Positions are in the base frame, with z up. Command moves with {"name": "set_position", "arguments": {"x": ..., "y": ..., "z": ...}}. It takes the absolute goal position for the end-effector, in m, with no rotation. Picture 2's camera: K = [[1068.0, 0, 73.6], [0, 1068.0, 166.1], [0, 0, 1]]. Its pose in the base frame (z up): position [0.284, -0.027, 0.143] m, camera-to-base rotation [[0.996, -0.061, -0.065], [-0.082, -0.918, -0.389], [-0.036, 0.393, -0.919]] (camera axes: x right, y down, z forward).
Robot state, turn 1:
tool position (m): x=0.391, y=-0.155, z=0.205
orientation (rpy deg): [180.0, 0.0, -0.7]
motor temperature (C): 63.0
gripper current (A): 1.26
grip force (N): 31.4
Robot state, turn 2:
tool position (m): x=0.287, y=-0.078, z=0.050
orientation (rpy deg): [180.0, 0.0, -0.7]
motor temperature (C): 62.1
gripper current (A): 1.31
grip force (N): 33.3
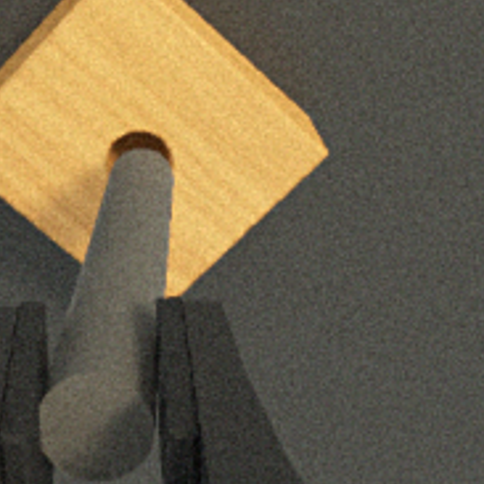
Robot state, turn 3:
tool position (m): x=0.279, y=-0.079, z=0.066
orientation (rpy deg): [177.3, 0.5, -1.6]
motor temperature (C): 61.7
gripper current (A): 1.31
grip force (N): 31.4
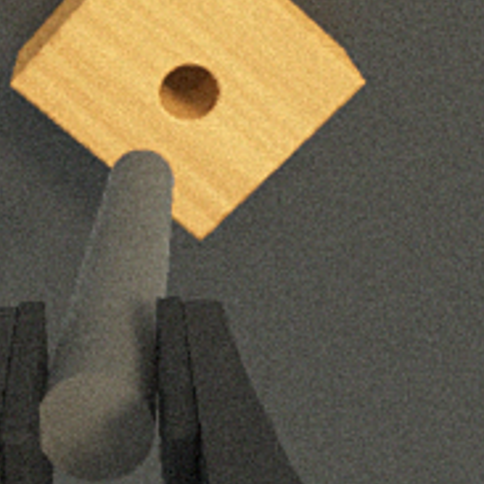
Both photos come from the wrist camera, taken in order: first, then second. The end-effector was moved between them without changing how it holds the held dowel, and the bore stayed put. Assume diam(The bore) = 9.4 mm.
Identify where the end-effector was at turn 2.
x=0.287, y=-0.078, z=0.050
